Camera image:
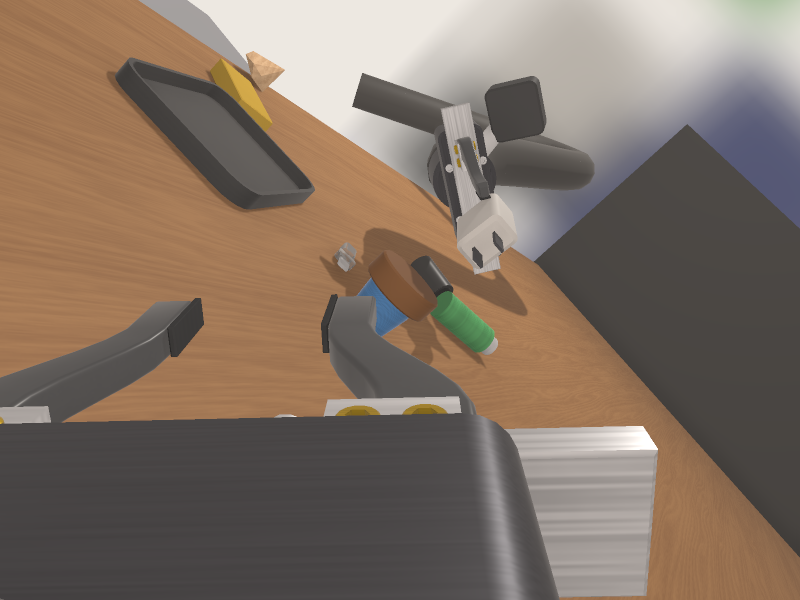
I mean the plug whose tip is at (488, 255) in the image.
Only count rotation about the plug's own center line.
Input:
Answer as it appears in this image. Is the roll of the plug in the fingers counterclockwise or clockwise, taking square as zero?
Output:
Counterclockwise

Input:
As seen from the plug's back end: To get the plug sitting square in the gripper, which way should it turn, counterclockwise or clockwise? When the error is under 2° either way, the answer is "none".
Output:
Counterclockwise

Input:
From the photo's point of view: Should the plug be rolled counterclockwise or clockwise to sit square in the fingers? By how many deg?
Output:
Clockwise, 28°

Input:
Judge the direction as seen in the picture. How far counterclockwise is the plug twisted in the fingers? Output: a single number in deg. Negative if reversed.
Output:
28
